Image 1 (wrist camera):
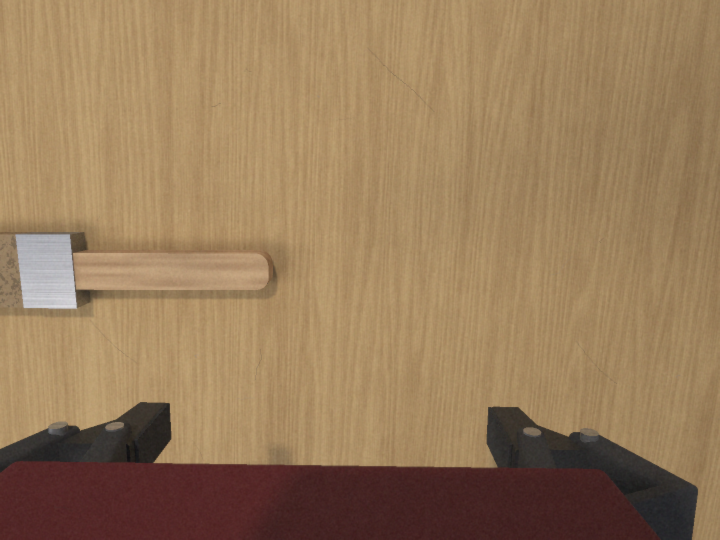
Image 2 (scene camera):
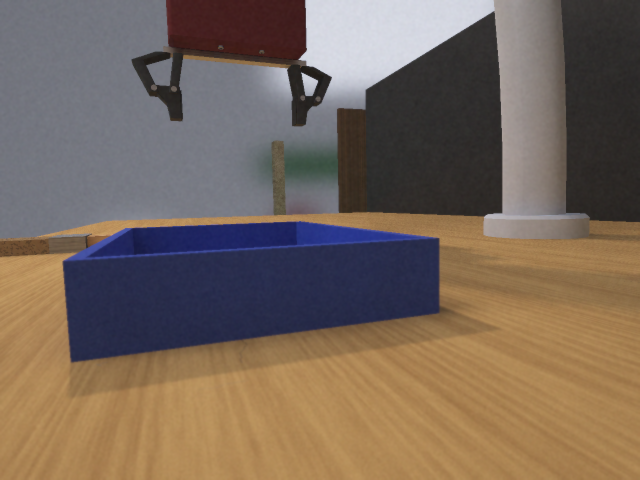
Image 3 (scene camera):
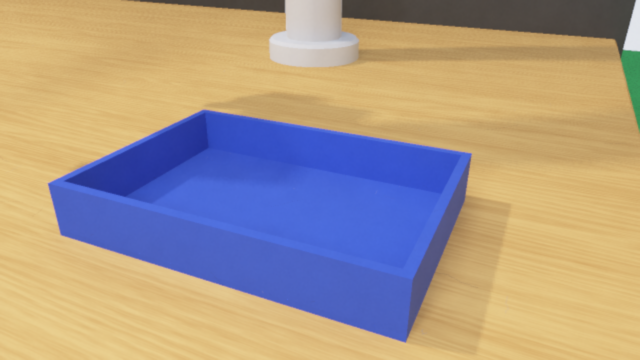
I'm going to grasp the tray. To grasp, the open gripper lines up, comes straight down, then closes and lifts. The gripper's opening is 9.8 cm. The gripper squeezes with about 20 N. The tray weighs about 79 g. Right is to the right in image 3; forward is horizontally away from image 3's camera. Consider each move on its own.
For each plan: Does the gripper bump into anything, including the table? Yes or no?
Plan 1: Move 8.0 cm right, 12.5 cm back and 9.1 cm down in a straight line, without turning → Yes
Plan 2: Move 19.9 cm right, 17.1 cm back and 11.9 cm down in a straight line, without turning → Yes
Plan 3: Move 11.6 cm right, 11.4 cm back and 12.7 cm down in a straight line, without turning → Yes
